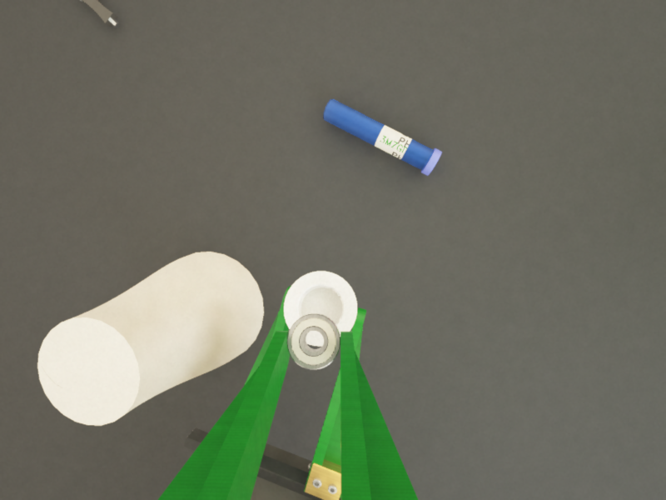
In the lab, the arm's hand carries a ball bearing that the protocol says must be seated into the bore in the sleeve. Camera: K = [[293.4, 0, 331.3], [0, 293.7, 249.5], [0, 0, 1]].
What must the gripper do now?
Swing the ball bearing's rear end 2.6° up in the image, pivoting on its leading end. Move the ball bearing 12.3 mm up in the image. Then guide it straight in.
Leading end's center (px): [315, 339]
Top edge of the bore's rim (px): [320, 285]
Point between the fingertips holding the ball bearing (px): [315, 340]
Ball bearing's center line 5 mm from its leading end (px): [314, 340]
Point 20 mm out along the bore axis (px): [315, 304]
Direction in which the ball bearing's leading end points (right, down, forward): [0.02, 0.21, 0.98]
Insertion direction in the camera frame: [0.05, 0.25, 0.97]
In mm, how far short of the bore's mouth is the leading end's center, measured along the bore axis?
Hard to tell when looking along the axis: roughly 9 to 23 mm. A look from the side would help.
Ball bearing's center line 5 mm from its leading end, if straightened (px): [313, 339]
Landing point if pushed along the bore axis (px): [319, 337]
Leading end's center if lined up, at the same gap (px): [316, 305]
